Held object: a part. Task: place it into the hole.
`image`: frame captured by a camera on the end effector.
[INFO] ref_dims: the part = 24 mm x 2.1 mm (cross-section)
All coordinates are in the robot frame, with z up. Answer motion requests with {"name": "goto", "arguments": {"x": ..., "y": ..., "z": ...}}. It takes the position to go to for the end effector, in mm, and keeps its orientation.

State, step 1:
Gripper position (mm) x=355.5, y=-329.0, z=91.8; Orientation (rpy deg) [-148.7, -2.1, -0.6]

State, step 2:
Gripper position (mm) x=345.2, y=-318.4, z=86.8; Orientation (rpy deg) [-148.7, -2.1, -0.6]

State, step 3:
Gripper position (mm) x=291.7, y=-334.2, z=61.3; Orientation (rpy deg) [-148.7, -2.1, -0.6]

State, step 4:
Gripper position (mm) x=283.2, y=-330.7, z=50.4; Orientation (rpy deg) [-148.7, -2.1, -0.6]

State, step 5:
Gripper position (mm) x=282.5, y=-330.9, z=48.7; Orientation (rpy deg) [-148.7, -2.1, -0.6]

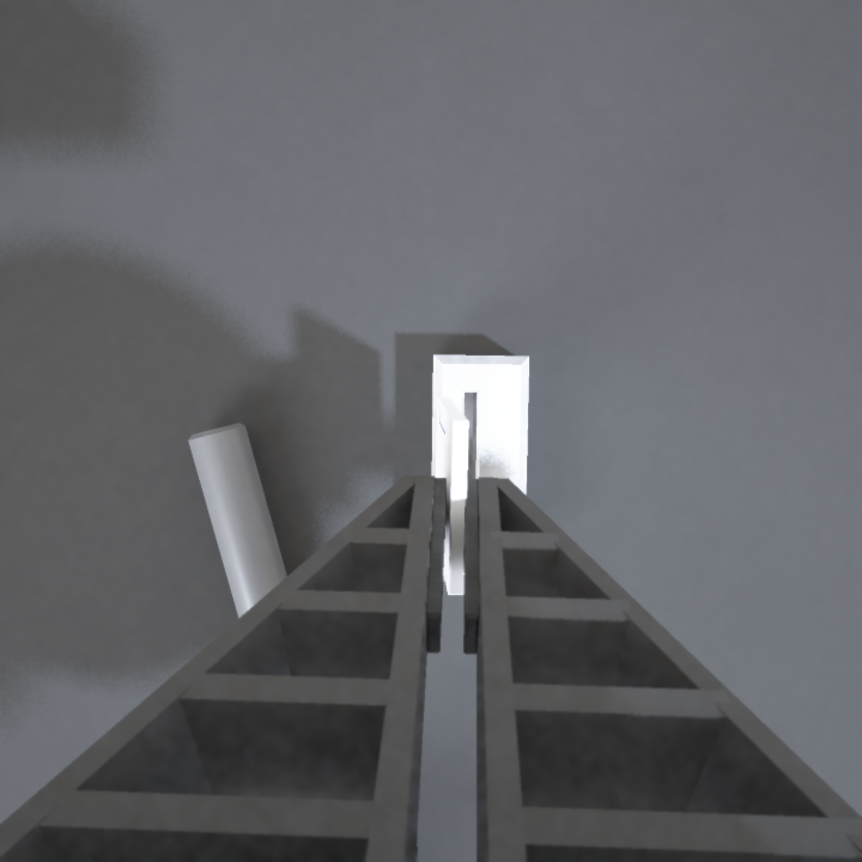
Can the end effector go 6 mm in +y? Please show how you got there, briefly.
Now at x=282.5, y=-330.9, z=48.7
Move by x=0.0, y=6.0, z=0.0
x: 282.5 + 0.0 = 282.5
y: -330.9 + 6.0 = -324.9
z: 48.7 + 0.0 = 48.7
Final answer: {"name": "goto", "arguments": {"x": 282.5, "y": -324.9, "z": 48.7}}
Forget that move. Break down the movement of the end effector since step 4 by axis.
x=-0.7, y=-0.2, z=-1.7
